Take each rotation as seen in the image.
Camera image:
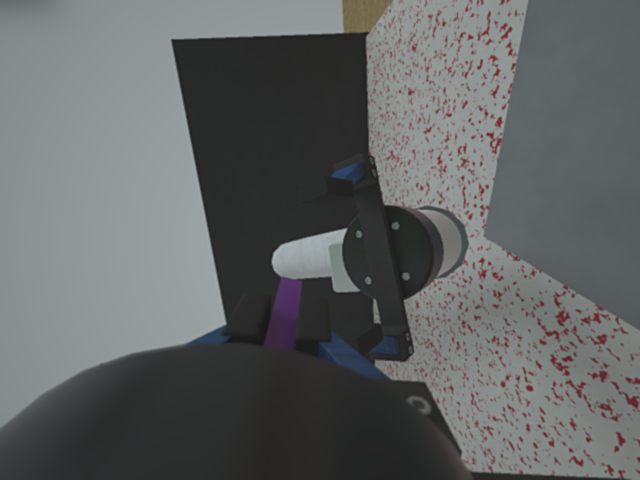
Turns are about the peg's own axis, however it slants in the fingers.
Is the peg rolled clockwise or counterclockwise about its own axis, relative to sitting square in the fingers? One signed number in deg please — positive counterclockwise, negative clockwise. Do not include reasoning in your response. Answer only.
-10
